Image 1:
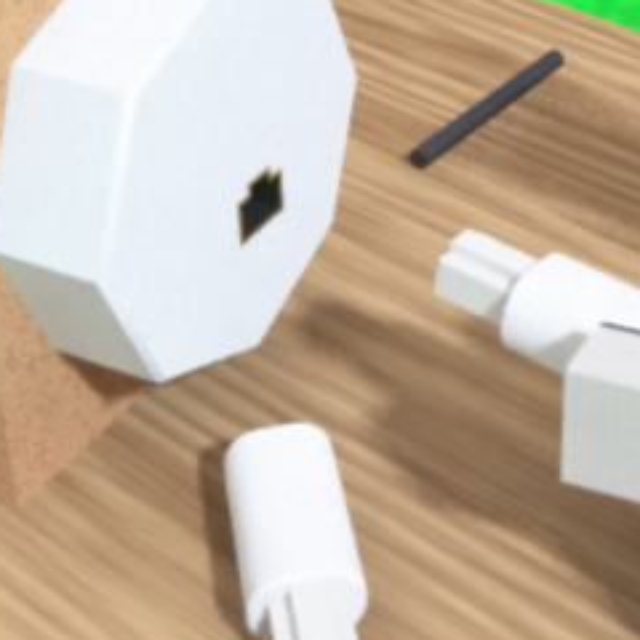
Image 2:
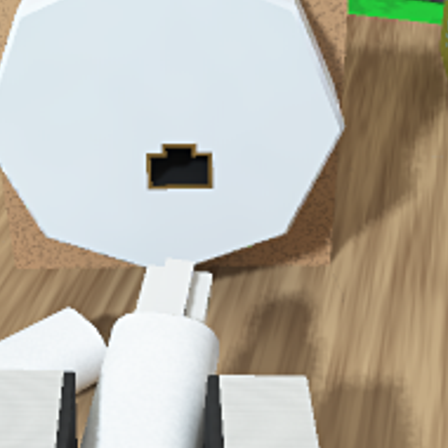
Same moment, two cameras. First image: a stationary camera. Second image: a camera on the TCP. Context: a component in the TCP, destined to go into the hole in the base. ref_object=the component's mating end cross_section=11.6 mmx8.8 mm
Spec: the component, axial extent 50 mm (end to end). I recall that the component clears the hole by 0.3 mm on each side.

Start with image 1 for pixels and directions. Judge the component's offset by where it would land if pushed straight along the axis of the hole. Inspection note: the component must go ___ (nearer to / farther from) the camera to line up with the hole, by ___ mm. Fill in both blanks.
Nearer to, 1.0 mm
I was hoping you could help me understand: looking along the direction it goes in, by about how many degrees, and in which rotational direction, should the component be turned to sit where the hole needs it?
4° counterclockwise
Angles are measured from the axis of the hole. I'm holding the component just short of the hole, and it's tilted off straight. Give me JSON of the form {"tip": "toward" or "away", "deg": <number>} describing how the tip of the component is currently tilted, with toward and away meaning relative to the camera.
{"tip": "away", "deg": 3}
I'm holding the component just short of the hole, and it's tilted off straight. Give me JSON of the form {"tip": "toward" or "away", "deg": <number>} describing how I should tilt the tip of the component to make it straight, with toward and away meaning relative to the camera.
{"tip": "toward", "deg": 3}
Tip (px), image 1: (455, 261)
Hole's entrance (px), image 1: (261, 206)
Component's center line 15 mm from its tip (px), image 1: (530, 298)
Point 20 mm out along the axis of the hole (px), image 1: (360, 234)
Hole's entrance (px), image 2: (179, 170)
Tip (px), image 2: (179, 281)
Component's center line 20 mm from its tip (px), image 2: (161, 363)
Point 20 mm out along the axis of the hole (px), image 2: (177, 223)
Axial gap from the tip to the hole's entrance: 37.8 mm
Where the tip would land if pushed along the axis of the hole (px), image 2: (183, 173)
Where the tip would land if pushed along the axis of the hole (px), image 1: (263, 207)
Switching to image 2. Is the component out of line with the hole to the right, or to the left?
right
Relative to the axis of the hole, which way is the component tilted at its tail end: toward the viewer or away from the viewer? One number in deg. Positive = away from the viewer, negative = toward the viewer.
6
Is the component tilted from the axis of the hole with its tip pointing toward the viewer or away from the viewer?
Toward
